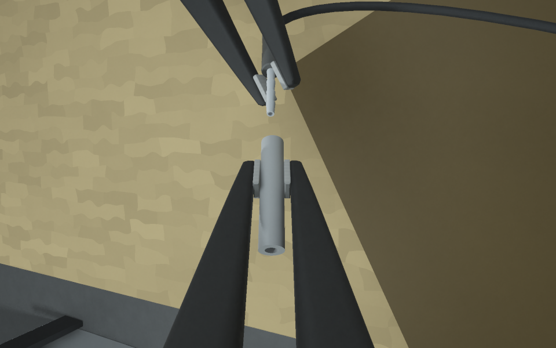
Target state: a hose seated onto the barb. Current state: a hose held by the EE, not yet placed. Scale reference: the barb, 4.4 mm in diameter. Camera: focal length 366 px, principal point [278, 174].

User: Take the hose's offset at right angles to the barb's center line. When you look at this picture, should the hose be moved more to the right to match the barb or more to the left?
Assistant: left
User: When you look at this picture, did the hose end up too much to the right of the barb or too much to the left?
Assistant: right
